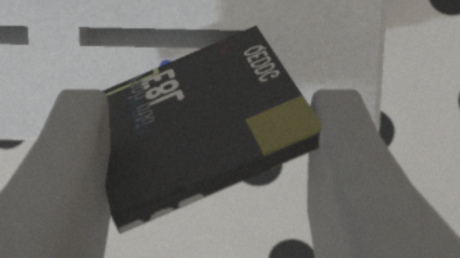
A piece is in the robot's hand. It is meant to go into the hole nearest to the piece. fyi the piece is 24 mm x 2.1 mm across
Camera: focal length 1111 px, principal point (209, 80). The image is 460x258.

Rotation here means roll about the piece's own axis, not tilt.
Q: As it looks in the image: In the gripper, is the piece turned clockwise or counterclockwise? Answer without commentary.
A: counterclockwise

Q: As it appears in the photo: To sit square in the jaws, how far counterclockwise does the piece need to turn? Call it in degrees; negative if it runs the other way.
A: -21

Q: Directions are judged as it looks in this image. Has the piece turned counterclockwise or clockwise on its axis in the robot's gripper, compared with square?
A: counterclockwise
